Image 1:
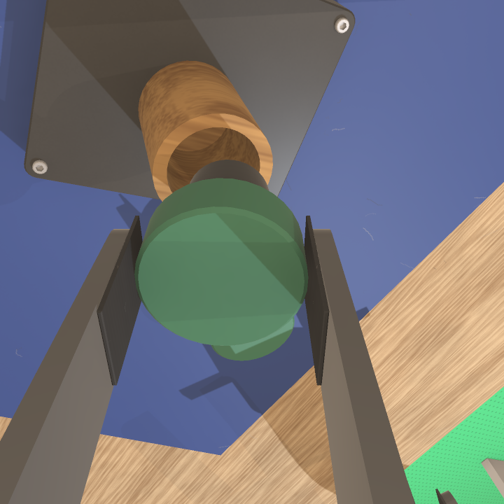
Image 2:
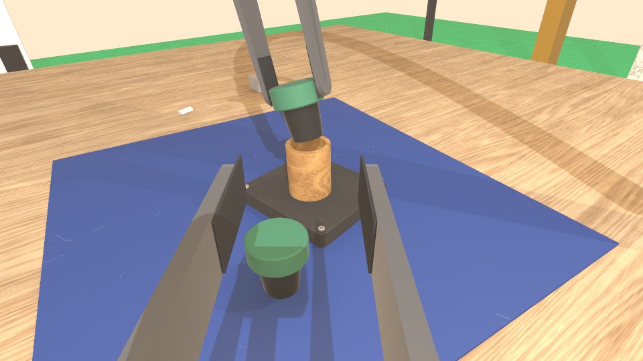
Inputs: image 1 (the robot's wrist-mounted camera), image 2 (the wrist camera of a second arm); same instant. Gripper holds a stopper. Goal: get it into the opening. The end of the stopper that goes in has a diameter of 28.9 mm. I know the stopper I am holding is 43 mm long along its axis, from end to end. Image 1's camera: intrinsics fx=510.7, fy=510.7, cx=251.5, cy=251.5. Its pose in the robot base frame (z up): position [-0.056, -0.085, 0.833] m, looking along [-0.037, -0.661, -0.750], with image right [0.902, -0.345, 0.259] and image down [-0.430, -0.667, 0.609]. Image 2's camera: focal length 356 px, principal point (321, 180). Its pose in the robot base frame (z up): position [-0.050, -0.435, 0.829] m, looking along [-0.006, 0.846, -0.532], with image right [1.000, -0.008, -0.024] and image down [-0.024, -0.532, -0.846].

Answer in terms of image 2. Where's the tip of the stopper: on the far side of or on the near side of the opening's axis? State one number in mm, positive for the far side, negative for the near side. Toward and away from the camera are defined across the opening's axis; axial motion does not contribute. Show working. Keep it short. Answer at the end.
Image 2: tip at (308, 137), opening at (307, 143)
Image 1: tip at (228, 197), opening at (214, 171)
Let g be the gap along the axis, d the offset away from image 2's camera, and s the offset to the right in image 2
s ≈ 0.3 mm
In image 2 it looks 4.8 mm out along the axis: 0.9 g + 0.44 d = 4.8
In image 1 it looks 8.8 mm out along the axis: 0.52 g - 0.85 d - 0.1 s = 8.8
Solving: g = 8.0 mm, d = -5.5 mm
So: -5.5
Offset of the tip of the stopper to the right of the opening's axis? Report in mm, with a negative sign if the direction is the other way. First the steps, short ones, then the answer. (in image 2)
Tip at (308, 137), opening at (307, 143)
Gap along the axis ≈ 8.0 mm
Pushed straight in, it lands at (308, 146)
Its miss has a component of 0.4 px right
Scale that way ≈ 1.22 px/mm
Offset = 0.4 / 1.22 = 0.3 mm
So: +0.3
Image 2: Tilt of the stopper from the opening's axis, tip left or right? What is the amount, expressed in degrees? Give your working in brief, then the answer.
Tip at (308, 137)
30 mm back along its center line: (298, 100)
If it were straight, that would be at (306, 101)
The difference has a component of 7.8 px left
At about 1.31 px/mm, that's 7.8 / 1.31 = 6.0 mm
Its tail end leans asin(6.0 / 30) = 12° that way, so its tip points right
So: 12° right
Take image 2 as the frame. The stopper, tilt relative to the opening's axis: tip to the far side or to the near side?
near side
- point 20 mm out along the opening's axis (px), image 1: (229, 207)
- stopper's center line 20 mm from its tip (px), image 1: (225, 232)
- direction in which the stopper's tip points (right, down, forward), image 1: [0.00, -0.56, 0.83]
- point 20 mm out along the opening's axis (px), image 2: (306, 120)
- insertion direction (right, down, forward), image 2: [0.02, 0.85, 0.53]
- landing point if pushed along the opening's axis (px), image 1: (222, 184)
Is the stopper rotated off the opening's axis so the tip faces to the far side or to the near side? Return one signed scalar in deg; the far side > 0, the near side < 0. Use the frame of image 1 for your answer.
+10
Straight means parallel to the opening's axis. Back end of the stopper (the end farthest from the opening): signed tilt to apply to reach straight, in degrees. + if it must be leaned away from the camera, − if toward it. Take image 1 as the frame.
10°
